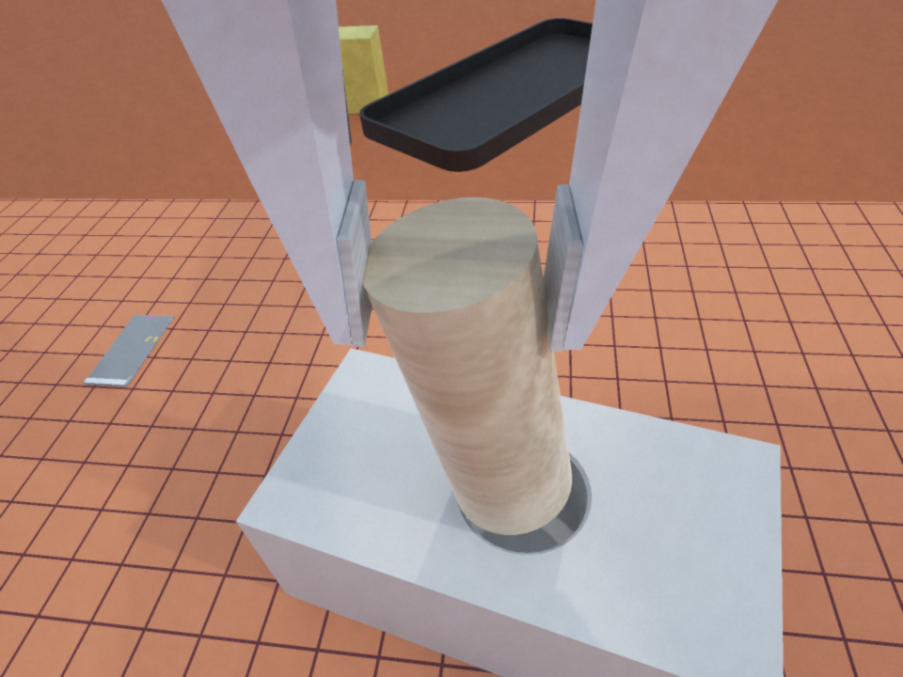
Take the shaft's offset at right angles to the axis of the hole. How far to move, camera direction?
0.8 mm toward the camera.
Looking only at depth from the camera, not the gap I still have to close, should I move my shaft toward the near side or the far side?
Toward the near side.
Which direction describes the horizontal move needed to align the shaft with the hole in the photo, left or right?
Right
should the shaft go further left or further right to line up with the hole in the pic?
further right
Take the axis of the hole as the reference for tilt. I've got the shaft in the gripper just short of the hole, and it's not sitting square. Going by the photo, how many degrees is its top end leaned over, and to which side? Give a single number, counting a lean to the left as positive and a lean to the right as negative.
8.1°
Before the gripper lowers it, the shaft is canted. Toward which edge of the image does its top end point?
Left
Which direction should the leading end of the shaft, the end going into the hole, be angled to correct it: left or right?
left
